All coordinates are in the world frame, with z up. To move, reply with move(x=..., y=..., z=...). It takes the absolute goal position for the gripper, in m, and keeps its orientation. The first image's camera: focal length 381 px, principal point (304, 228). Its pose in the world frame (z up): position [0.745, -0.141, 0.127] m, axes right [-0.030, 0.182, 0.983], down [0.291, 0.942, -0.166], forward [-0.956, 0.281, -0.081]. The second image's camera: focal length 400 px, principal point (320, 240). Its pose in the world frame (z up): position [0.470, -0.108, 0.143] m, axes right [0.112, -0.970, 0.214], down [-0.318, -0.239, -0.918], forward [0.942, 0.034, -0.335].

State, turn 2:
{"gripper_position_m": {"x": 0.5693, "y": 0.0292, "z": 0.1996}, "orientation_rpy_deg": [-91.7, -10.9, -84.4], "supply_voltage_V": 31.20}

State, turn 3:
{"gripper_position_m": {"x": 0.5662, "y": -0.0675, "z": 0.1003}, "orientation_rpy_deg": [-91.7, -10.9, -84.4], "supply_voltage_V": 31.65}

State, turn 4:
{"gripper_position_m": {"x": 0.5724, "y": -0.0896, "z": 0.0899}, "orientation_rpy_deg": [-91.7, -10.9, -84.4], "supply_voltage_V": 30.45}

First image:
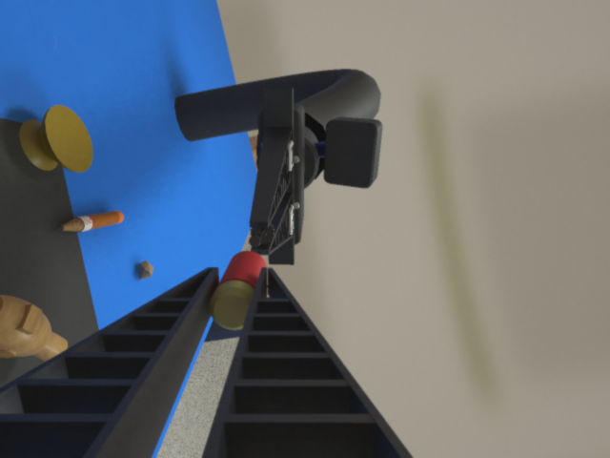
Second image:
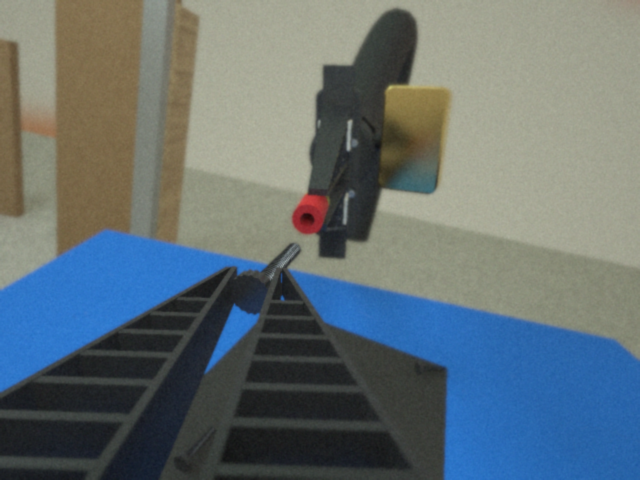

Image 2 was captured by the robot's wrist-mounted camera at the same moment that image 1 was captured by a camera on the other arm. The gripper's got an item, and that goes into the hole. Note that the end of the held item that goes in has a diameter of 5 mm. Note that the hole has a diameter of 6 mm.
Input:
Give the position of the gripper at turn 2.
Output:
{"x": 0.5693, "y": 0.0292, "z": 0.1996}

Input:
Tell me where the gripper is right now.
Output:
{"x": 0.5724, "y": -0.0896, "z": 0.0899}
